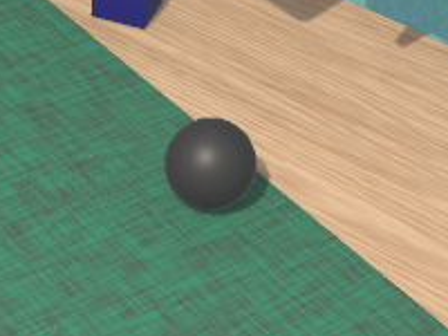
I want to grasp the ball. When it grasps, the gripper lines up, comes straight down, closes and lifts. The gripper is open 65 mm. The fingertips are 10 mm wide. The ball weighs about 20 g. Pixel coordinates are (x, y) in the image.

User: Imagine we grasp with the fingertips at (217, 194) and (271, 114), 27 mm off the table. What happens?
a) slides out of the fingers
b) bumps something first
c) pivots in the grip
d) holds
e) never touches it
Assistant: a
